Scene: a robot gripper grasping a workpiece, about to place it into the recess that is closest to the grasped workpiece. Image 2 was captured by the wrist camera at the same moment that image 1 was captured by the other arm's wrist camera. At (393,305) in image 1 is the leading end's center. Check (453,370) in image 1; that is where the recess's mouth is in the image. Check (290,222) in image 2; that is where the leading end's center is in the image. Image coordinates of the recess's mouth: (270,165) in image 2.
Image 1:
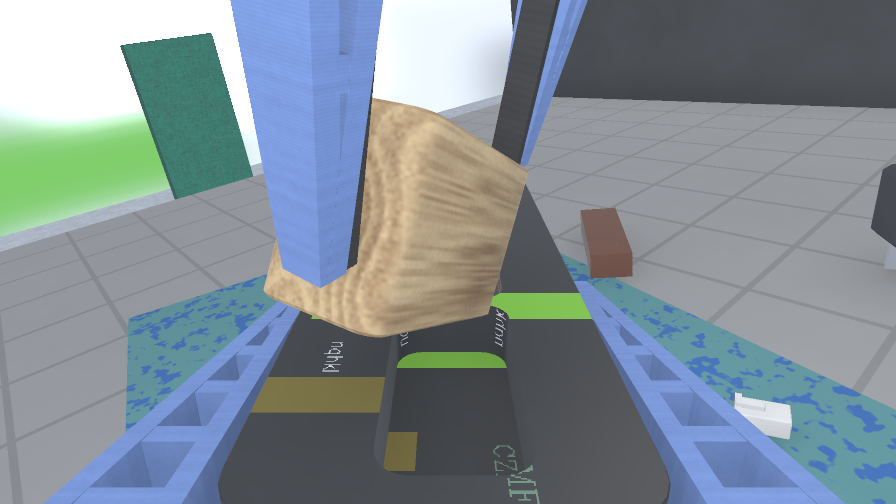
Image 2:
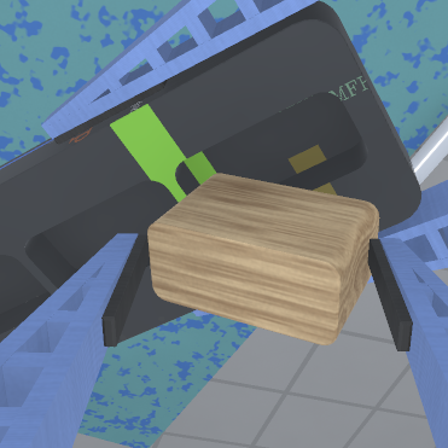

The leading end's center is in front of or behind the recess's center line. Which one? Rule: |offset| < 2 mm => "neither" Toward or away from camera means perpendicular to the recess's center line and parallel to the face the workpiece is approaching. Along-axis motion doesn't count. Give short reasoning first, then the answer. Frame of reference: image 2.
Image 2: leading end at (290,222), recess at (270,165)
Image 1: leading end at (393,305), recess at (453,370)
Let g be the gap along the axis, d the offset away from image 2's camera, and s the offset to the right in image 2
s ≈ 4.7 mm
In image 2 it looks 13.1 mm out along the axis: 0.49 g + 0.87 d - 0.03 s = 13.1
In image 1 it looks 9.8 mm out along the axis: 0.81 g + 0.27 d - 0.52 s = 9.8
Solving: g = 12.4 mm, d = 8.3 mm
So: behind
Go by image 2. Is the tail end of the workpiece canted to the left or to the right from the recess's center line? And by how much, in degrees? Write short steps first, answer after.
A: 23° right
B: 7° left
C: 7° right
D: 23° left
Leading end at (290,222)
20 mm back along its center line: (252,266)
If it were straight, that would be at (291,278)
The difference has a component of 38.8 px to the left
At about 4.91 px/mm, that's 38.8 / 4.91 = 7.9 mm
Its tail end leans asin(7.9 / 20) = 23° that way, so its leading end points to the right
So: D
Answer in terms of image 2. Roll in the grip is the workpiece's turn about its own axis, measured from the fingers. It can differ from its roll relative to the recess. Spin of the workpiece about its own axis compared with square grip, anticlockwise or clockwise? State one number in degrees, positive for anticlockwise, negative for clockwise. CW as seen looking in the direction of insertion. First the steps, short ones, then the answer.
Across its leading end, its midline runs from (212,206) to (375,241)
Square in the fingers, that would run from (212,204) to (375,243)
So it's rolled about 1° anticlockwise
So: 1
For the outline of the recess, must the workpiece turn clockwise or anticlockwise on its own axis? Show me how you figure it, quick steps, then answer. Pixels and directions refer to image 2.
Across its leading end, its midline runs from (212,206) to (375,241)
Matched to the recess, that would run from (222,242) to (368,200)
So it's rolled about 28° clockwise
So: anticlockwise
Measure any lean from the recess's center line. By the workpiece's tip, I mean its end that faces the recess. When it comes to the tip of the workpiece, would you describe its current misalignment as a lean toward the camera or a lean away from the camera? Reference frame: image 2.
Away
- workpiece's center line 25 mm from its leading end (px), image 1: (435,149)
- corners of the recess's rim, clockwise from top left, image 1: (397,304), (506,304), (543,475), (369,475)
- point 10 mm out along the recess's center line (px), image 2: (269,186)
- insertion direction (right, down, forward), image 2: [0.03, -0.53, 0.85]
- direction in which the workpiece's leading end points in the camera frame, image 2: [0.42, -0.41, 0.81]
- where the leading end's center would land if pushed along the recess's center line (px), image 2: (289,194)
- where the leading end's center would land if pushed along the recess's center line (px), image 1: (396,371)
